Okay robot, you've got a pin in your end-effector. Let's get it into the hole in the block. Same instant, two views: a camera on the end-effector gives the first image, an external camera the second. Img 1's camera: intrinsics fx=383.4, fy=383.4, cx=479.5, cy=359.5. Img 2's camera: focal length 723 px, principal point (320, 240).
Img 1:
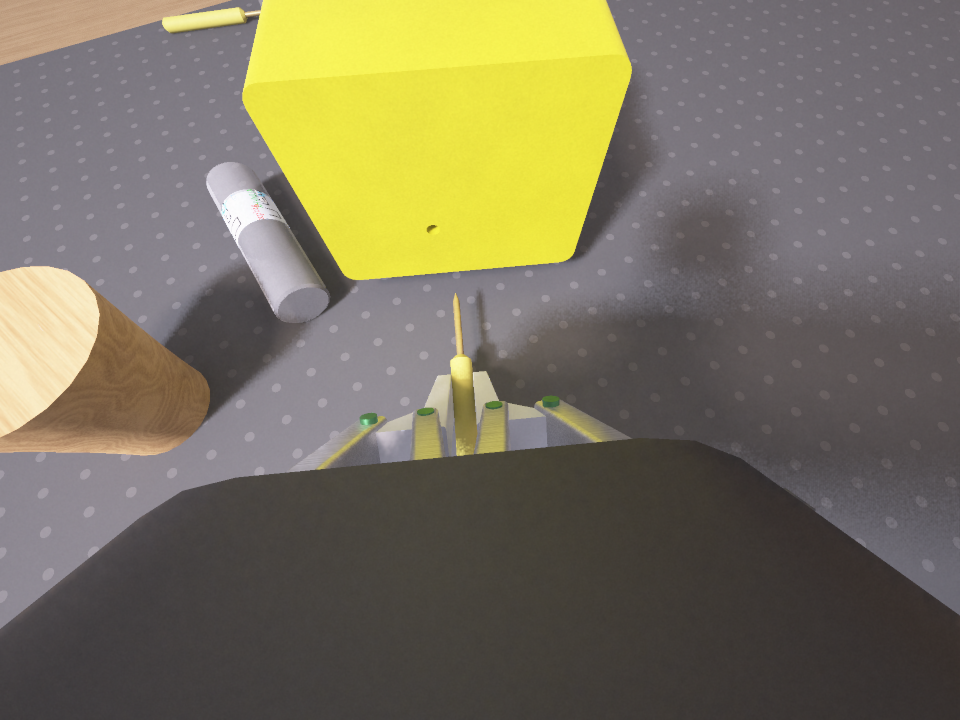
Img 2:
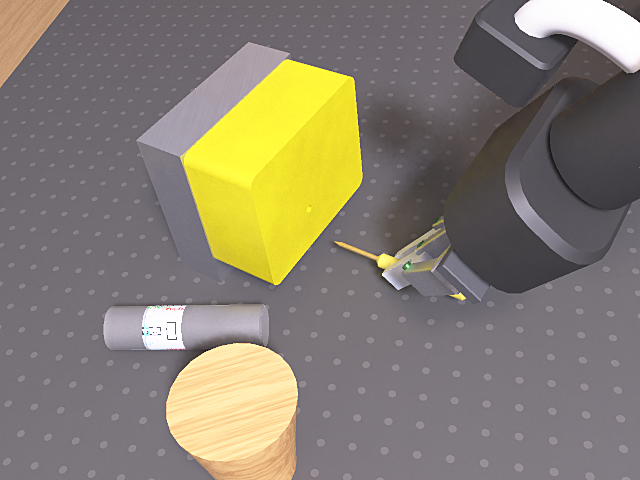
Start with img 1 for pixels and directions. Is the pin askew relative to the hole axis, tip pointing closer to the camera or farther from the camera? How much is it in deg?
0.0 degrees
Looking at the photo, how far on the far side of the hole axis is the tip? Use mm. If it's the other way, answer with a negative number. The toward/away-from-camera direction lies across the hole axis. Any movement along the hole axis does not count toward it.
26
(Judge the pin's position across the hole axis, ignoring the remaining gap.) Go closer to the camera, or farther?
Closer.
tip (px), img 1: (455, 293)
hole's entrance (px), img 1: (433, 229)
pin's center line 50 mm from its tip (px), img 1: (465, 412)
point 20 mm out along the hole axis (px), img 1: (436, 277)
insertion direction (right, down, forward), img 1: [-0.09, -0.92, 0.38]
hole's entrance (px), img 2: (308, 209)
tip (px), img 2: (334, 241)
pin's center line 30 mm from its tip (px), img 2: (381, 260)
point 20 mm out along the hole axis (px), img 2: (340, 221)
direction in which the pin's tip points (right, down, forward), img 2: [-0.84, -0.33, 0.43]
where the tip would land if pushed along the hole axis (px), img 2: (319, 235)
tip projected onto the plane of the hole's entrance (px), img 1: (453, 272)
